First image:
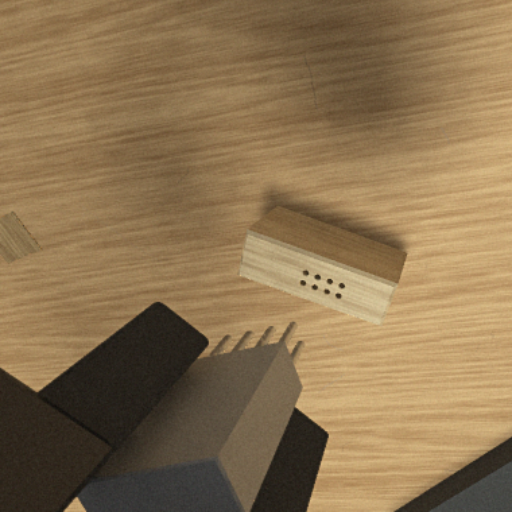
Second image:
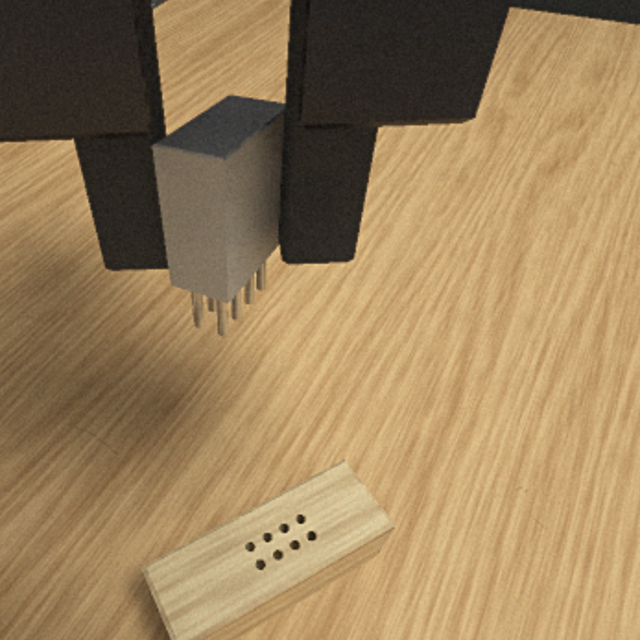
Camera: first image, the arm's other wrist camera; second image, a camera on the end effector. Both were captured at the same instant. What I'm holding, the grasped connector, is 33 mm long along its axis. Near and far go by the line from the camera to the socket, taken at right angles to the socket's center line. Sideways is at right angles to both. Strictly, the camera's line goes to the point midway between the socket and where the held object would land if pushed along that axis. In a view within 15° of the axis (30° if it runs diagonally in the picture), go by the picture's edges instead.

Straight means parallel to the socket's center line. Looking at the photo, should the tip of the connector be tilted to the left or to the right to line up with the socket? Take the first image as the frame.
To the right.
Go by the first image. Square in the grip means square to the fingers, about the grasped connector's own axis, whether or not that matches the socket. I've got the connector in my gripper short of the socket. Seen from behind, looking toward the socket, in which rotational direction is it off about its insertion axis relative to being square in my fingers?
Clockwise
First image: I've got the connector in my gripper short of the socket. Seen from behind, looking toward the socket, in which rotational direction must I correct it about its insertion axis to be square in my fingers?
Counter-clockwise
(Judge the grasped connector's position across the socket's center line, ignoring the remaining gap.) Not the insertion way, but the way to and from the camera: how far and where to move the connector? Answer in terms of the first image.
27.4 mm farther from the camera
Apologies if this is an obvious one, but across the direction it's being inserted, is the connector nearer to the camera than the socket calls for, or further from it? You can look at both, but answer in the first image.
nearer
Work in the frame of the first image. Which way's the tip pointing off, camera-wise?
Away from the camera.
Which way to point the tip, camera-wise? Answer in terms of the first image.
Toward the camera.
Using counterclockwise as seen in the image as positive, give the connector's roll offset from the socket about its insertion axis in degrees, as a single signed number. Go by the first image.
33
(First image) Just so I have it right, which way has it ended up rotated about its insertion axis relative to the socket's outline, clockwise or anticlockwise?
Anticlockwise
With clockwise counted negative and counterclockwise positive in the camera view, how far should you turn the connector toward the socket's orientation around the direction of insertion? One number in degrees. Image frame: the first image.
-33°
